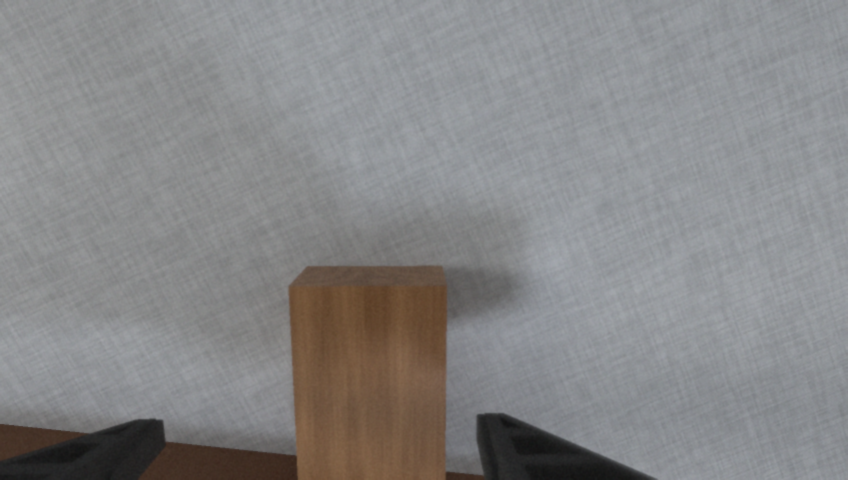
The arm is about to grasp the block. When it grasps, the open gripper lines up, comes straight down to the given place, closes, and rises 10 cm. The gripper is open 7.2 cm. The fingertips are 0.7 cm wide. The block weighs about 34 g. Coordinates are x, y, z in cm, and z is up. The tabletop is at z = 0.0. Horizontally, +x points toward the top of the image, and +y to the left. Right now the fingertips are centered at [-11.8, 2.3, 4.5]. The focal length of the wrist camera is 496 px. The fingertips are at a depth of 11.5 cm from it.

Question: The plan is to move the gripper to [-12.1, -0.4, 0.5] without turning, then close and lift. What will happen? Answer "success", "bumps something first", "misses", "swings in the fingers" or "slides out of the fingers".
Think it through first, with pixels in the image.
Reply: Open fingertips: [317, 367] and [546, 363]
Their height above the table: 0.5 cm
Way in: a finger hits the block at [299, 405].
Answer: bumps something first
